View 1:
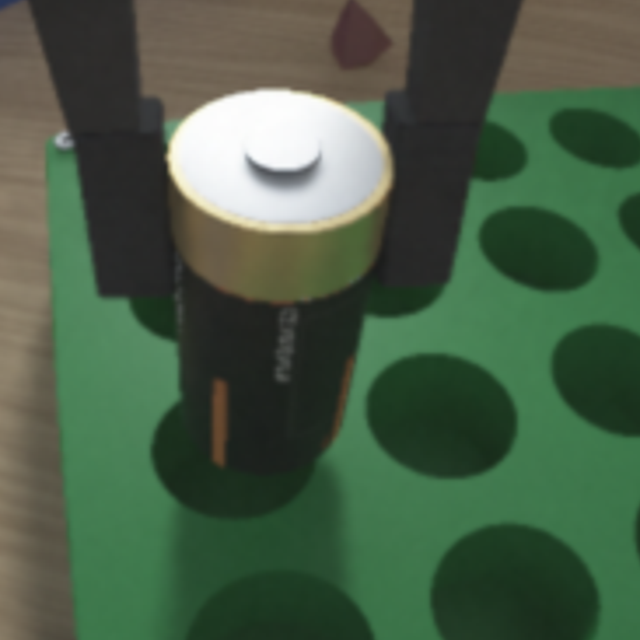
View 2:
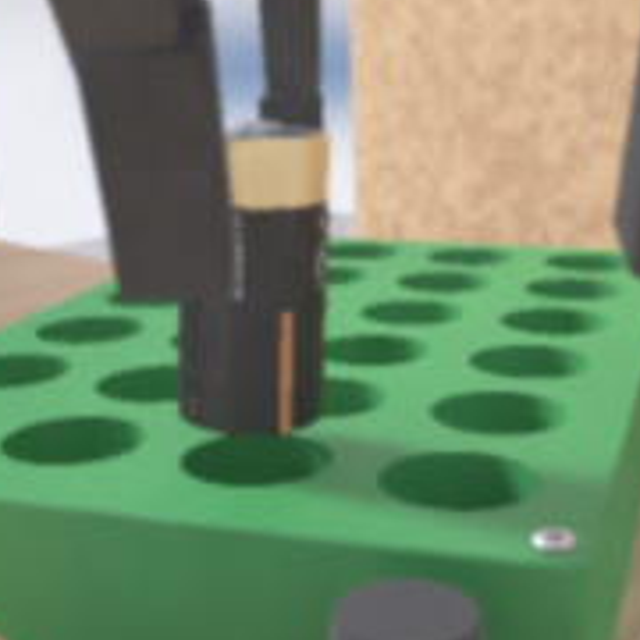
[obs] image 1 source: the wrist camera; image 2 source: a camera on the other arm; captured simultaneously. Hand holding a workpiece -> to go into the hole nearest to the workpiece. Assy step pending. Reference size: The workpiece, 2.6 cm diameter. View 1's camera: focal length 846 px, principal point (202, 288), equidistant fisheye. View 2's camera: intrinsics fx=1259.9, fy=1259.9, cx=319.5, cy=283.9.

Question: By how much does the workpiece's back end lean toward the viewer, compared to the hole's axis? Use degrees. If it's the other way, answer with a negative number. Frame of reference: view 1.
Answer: 2
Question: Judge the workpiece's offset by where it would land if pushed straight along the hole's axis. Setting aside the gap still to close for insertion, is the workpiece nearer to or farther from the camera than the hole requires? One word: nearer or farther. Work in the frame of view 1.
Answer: farther
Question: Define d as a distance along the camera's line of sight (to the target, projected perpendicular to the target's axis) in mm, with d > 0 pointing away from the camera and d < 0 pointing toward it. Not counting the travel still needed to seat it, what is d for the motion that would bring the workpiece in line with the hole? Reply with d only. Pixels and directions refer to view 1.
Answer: -3.8
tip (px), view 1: (262, 405)
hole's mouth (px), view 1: (234, 447)
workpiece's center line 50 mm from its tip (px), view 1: (281, 153)
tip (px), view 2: (251, 412)
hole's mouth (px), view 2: (256, 458)
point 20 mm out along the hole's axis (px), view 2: (252, 348)
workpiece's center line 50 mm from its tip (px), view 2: (254, 131)
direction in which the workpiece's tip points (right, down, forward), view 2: [-0.02, 0.97, 0.23]
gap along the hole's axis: 6.6 mm
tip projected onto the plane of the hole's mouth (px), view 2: (252, 447)
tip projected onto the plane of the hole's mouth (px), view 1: (261, 429)
